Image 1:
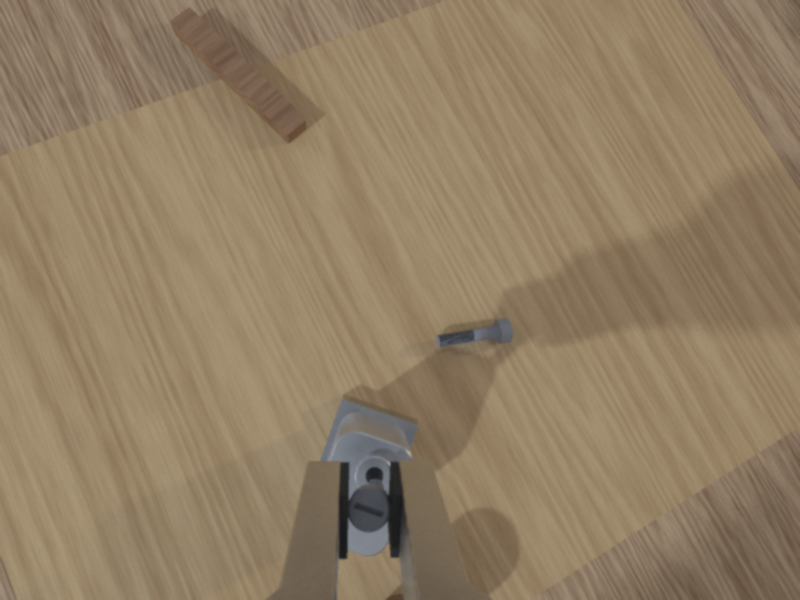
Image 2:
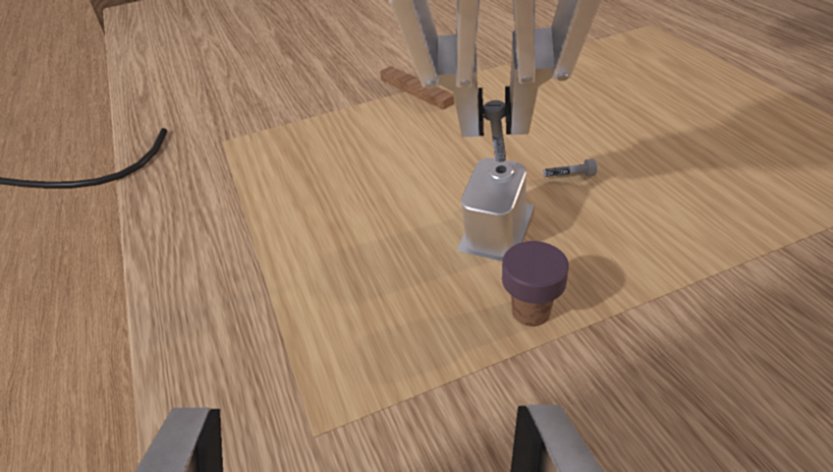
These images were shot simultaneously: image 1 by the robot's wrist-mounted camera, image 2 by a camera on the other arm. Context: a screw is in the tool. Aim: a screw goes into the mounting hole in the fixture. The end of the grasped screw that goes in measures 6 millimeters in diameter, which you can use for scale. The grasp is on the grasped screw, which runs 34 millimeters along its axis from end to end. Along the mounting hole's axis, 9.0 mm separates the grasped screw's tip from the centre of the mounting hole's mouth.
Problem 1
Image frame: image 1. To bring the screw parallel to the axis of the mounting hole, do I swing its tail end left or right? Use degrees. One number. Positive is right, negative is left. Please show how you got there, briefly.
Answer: Tip at [375, 488]
30 mm back along its center line: [369, 507]
If it were straight, that would be at [377, 524]
The difference has a component of 6.5 px left
At about 3.73 px/mm, that's 6.5 / 3.73 = 1.7 mm
Its tail end leans asin(1.7 / 30) = 3° that way, so its tip points right
So: 3

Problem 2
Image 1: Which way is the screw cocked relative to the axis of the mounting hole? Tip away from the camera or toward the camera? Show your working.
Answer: Tip at [375, 488]
30 mm back along its center line: [369, 507]
If it were straight, that would be at [377, 524]
The difference has a component of 17.5 px toward the camera
At about 3.77 px/mm, that's 17.5 / 3.77 = 4.6 mm
Its tail end leans asin(4.6 / 30) = 9° that way, so its tip points away from the camera
So: away

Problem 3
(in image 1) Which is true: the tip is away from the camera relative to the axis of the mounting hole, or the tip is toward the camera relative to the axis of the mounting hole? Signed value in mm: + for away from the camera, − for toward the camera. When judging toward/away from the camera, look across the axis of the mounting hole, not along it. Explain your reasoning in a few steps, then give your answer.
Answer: Image 1: tip at [375, 488], mounting hole at [374, 476]
Image 2: tip at [500, 159], mounting hole at [501, 169]
Let g be the gap along the axis, d the offset away from image 1's camera, and s the offset to the right in image 1
s ≈ 0.0 mm
In image 1 it looks 3.7 mm out along the axis: 0.29 g + 0.96 d = 3.7
In image 2 it looks 5.4 mm out along the axis: 0.7 g - 0.72 d + 0.06 s = 5.4
Solving: g = 8.9 mm, d = 1.2 mm
So: 1.2
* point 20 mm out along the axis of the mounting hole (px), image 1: [375, 495]
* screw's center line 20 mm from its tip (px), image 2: [496, 128]
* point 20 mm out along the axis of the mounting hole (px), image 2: [500, 143]
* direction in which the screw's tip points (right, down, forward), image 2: [0.21, 0.73, 0.65]
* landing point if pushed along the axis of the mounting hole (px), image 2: [501, 171]
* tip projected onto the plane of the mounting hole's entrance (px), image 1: [374, 479]

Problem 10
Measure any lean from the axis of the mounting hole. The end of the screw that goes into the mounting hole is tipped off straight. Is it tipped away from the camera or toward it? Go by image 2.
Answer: toward
